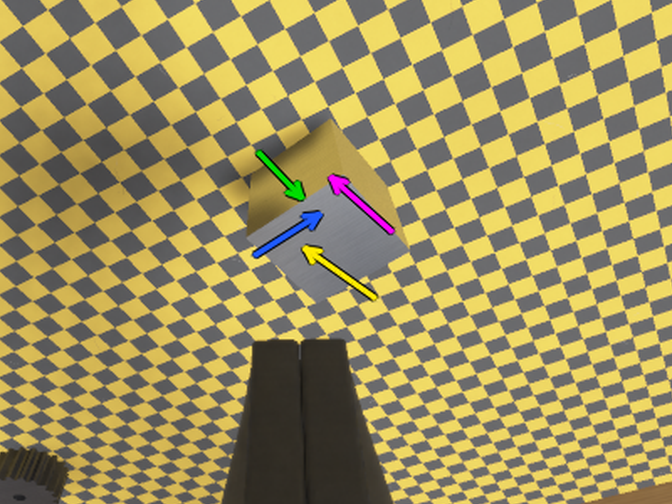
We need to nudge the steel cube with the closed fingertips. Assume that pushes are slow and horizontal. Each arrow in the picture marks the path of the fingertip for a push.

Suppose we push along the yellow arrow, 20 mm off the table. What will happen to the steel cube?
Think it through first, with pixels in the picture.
The push goes from (374, 297) to (305, 248).
In the picture, it goes mostly left.
The center of mass is at (324, 209). Projected to the push's height, it's at (323, 203).
The push's line passes below the center of mass.
Pushing left, below the center of mass, turns it clockwise.
Answer: It slides, and turns clockwise by about 25° (seen from above).
